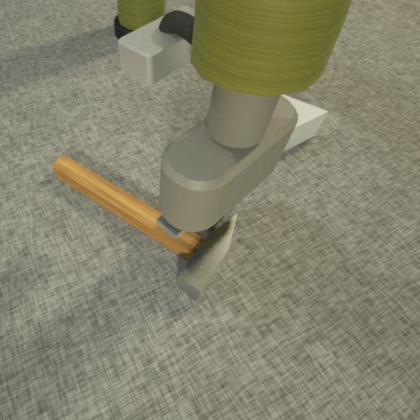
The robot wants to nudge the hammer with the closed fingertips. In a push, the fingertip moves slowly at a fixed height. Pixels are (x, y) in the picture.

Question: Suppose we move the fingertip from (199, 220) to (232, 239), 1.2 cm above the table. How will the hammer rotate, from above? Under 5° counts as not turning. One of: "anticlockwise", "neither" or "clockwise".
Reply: clockwise
